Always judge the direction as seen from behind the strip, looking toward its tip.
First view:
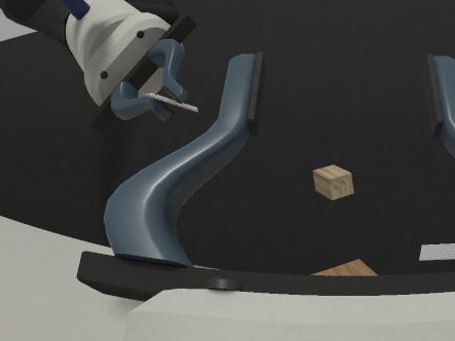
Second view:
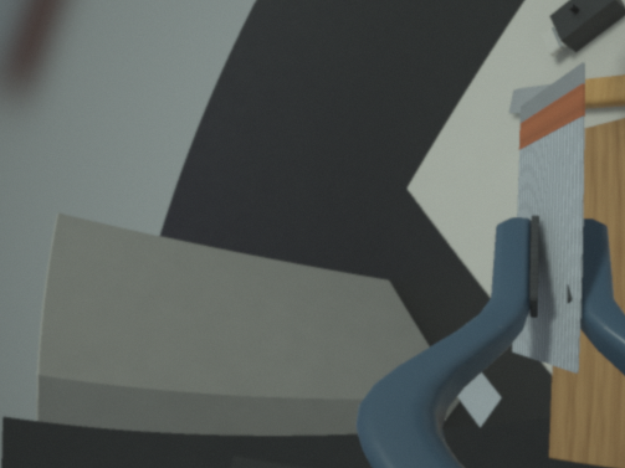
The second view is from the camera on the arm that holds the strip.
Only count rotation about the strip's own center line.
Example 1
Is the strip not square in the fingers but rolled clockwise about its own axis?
Yes
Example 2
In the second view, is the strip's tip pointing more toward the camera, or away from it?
Away
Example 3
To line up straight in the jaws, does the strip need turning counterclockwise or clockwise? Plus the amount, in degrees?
24.5 degrees counterclockwise
